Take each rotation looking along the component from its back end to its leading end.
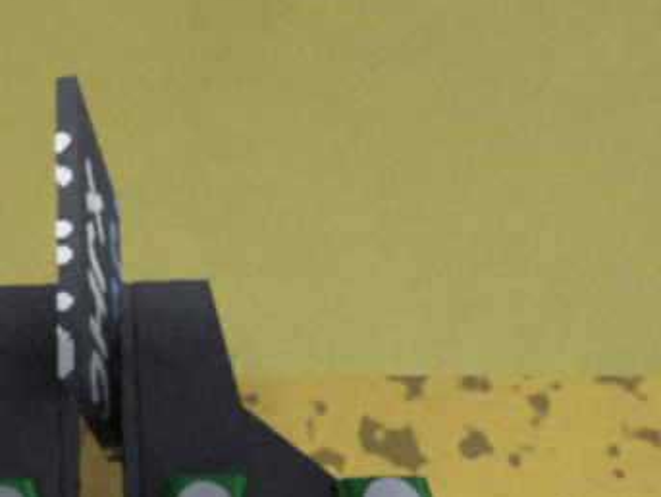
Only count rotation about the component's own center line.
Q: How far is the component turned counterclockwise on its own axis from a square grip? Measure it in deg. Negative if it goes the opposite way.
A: 10
